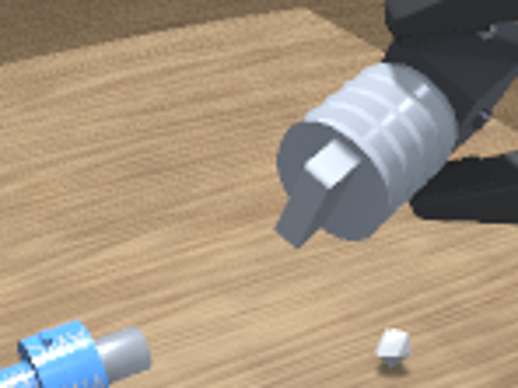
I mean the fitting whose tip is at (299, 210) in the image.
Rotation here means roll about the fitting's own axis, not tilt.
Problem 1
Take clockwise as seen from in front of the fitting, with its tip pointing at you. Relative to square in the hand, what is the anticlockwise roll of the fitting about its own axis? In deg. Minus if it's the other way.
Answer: -31

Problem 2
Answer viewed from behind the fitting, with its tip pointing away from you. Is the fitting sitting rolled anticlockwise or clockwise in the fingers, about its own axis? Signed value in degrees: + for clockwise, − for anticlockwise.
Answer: -31

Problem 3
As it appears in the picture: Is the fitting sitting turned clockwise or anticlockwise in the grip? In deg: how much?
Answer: 31 degrees clockwise
